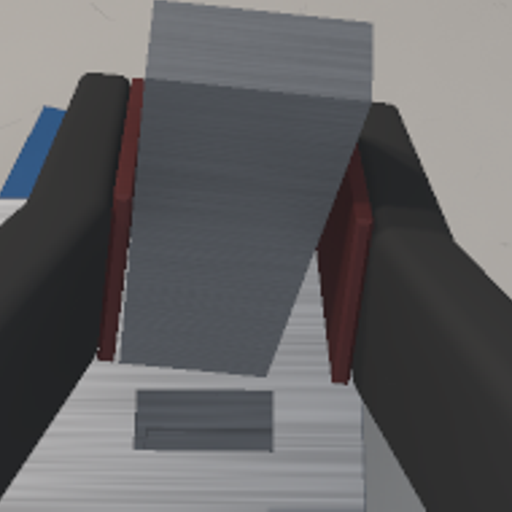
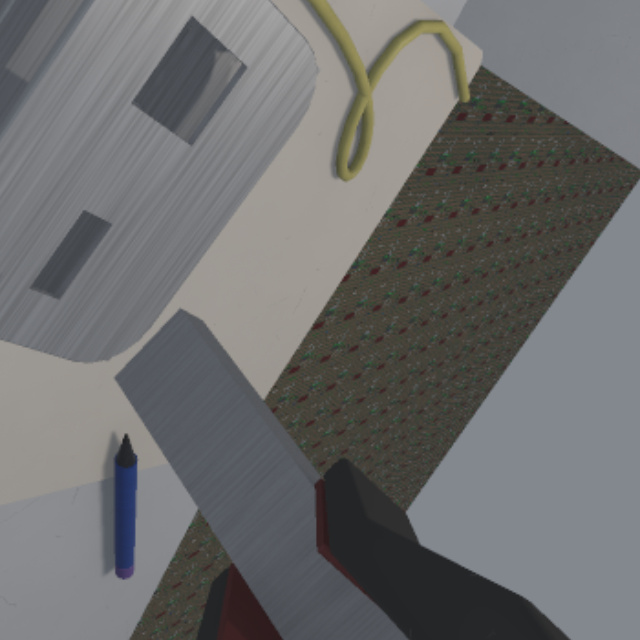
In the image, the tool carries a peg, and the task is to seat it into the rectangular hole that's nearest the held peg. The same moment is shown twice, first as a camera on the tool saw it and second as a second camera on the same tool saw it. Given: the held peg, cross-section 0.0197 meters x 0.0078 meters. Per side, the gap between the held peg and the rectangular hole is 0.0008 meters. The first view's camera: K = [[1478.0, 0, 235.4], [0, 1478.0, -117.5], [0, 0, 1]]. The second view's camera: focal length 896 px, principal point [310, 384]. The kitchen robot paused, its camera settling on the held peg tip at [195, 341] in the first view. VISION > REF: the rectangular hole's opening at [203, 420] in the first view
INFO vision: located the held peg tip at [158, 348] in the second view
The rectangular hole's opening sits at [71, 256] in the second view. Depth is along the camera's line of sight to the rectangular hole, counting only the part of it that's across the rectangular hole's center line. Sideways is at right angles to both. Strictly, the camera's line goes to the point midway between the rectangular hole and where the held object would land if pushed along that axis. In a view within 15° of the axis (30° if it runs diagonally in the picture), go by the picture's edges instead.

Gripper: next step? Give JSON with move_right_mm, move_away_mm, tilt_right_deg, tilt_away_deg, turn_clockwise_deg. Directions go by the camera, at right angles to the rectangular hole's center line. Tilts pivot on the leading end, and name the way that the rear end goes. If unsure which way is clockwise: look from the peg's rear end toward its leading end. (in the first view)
{"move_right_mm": -0.2, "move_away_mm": 0.4, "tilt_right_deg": -6, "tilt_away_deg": 4, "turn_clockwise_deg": -3}
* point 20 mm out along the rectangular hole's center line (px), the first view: [198, 376]
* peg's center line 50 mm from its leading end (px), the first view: [227, 199]
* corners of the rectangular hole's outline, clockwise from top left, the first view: [136, 388], [273, 390], [273, 452], [133, 450]
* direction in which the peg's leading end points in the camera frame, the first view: [-0.09, 0.56, 0.82]
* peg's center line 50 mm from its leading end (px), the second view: [290, 537]
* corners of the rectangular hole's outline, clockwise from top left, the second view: [84, 209], [112, 224], [59, 299], [29, 288]
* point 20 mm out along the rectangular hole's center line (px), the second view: [120, 306]
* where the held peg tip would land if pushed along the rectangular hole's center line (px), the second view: [69, 256]
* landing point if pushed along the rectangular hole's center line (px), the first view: [205, 422]
